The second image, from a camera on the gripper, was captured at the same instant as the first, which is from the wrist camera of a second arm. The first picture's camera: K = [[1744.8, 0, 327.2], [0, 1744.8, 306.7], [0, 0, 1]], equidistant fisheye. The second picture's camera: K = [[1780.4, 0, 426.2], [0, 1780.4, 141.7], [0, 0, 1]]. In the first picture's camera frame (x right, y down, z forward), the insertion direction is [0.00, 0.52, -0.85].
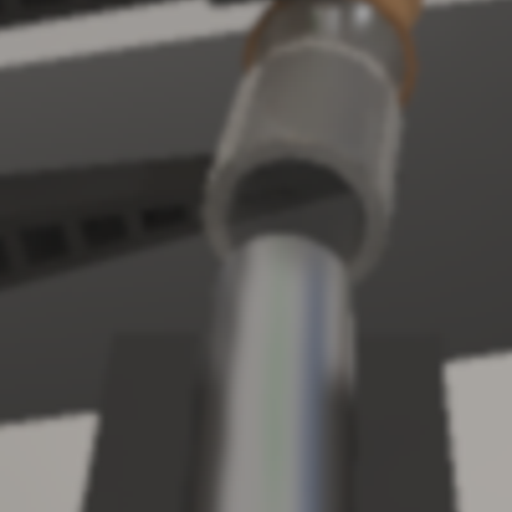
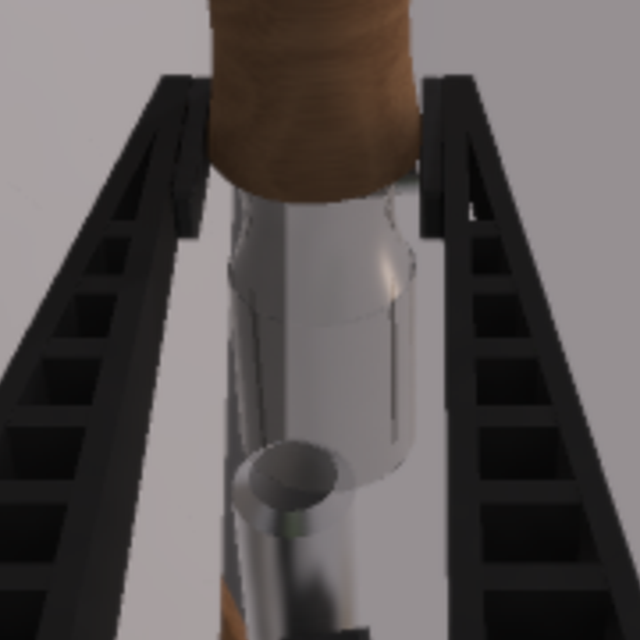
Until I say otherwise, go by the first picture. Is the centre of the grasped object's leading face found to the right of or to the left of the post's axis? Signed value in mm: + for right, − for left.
+1.0

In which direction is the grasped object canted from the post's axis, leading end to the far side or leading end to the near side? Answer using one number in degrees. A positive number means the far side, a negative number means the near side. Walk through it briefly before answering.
Leading end at (294, 221)
50 mm back along its center line: (337, 28)
If it were straight, that would be at (301, 32)
The difference has a component of 6.5 px to the near side
At about 7.24 px/mm, that's 6.5 / 7.24 = 0.9 mm
Its back end leans asin(0.9 / 50) = 1° that way, so its leading end points to the far side
So: +1

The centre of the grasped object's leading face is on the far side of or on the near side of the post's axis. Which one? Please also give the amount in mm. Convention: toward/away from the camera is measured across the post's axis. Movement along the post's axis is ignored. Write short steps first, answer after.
The first picture: leading end at (294, 221), post at (282, 285)
The second picture: leading end at (329, 430), post at (293, 475)
Let g be the gap along the axis, d the offset away from the first picture's camera, and s the offset to the right in the first picture
s ≈ 1.0 mm
In the first picture it looks 6.5 mm out along the axis: 0.51 g - 0.86 d = 6.5
In the second picture it looks 4.3 mm across the axis (right is positive): -1.0 d - 0.09 s = 4.3
Solving: g = 5.3 mm, d = -4.4 mm
So: 4.4 mm to the near side

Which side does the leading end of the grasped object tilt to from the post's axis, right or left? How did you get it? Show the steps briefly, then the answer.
Leading end at (294, 221)
50 mm back along its center line: (337, 28)
If it were straight, that would be at (301, 32)
The difference has a component of 36.2 px right
At about 7.87 px/mm, that's 36.2 / 7.87 = 4.6 mm
Its back end leans asin(4.6 / 50) = 5° that way, so its leading end points left
So: left
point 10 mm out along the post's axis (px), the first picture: (284, 236)
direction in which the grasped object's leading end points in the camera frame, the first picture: [-0.09, 0.53, -0.84]
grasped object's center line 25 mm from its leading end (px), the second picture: (320, 250)
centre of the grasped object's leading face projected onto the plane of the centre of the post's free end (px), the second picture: (330, 462)
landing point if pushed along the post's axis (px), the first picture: (294, 247)
